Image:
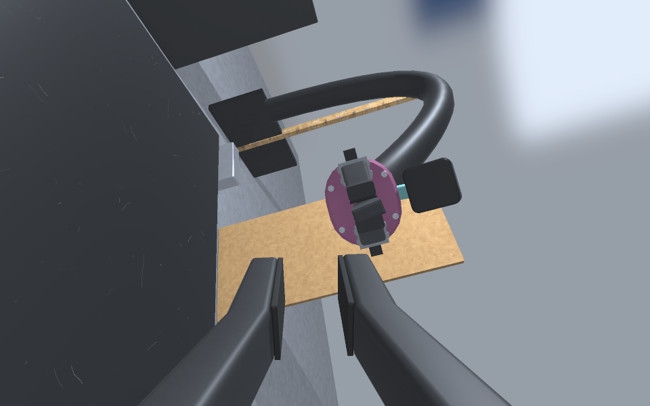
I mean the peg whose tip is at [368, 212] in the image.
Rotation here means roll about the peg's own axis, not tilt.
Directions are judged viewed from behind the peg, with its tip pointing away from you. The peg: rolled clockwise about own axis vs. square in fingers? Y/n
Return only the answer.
yes
